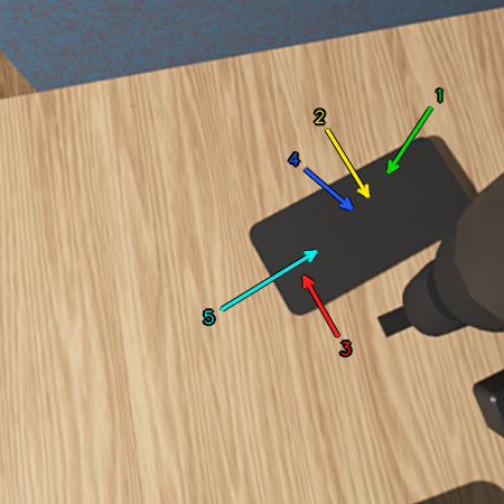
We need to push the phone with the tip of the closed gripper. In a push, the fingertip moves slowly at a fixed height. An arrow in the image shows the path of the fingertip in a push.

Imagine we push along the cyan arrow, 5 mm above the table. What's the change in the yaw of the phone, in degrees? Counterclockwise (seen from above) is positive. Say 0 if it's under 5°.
0

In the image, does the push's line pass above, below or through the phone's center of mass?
Through it

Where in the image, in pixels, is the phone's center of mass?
[362, 223]

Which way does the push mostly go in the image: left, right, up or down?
right
